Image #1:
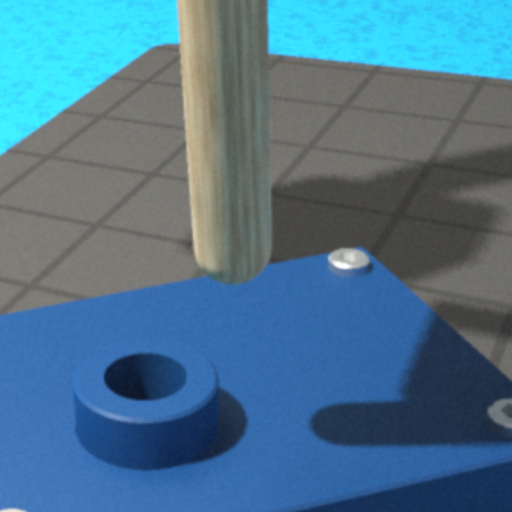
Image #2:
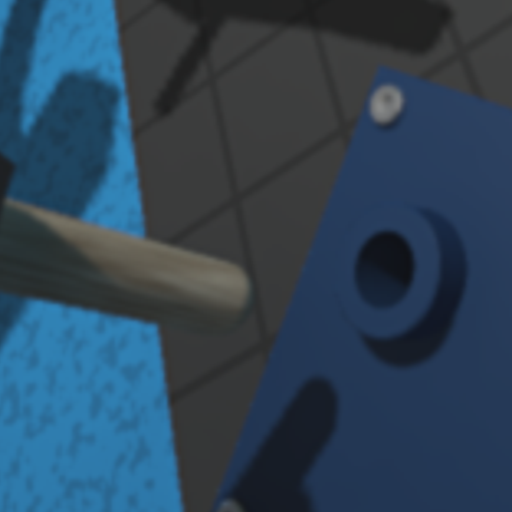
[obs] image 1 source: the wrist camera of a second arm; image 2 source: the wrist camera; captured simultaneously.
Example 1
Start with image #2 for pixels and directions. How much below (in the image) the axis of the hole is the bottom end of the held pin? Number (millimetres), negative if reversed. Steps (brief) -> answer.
Tip at (243, 305), hole at (384, 269)
Gap along the axis ≈ 16.1 mm
Pushed straight in, it lands at (325, 309)
Its miss has a component of 44.9 px down in the image
Scale that way ≈ 7.84 px/mm
Offset = 44.9 / 7.84 = 5.7 mm
Answer: 5.7
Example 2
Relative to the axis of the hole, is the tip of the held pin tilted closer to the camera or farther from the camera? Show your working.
If it were straight, the held pin would be seen about 44° from end-on
It's seen about 49° from end-on
Its rear end leans 49 - 44 = 5° farther from the camera, so its tip points closer to the camera
Answer: closer
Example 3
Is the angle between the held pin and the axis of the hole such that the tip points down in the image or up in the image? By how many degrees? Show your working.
Tip at (243, 305)
30 mm back along its center line: (25, 250)
If it were straight, that would be at (26, 294)
The difference has a component of 44.3 px up in the image
At about 11.0 px/mm, that's 44.3 / 11.0 = 4.0 mm
Its rear end leans asin(4.0 / 30) = 8° that way, so its tip points down in the image
Answer: down, 8 degrees
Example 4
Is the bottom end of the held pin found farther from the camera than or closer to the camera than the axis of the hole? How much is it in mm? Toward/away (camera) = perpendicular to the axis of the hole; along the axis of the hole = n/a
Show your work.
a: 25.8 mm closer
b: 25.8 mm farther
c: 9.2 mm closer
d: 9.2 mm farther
Image #2: tip at (243, 305), hole at (384, 269)
Image #1: tip at (233, 275), hole at (145, 376)
Let g be the gap along the axis, d the offset away from image #2's camera, and s the offset downward in image #2
s ≈ 5.7 mm
In image #2 it looks 16.7 mm out along the axis: 0.59 g + 0.81 d - 0.03 s = 16.7
In image #1 it looks 10.8 mm out along the axis: 0.82 g - 0.46 d + 0.33 s = 10.8
Solving: g = 16.0 mm, d = 9.2 mm
Answer: d
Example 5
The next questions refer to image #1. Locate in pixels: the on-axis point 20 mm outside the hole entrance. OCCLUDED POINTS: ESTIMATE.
(141, 229)
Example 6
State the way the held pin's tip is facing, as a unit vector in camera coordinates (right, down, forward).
[0.13, 0.79, 0.60]
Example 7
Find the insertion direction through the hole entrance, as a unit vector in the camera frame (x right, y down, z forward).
[0.07, 0.87, 0.49]
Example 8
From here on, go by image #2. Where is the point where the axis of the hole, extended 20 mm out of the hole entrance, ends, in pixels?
(285, 257)
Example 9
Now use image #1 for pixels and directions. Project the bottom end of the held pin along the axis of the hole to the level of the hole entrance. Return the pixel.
(231, 394)
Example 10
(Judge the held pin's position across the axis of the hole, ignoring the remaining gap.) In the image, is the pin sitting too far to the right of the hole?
Yes
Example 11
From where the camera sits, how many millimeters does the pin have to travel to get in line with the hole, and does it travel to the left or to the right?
10.2 mm, to the left
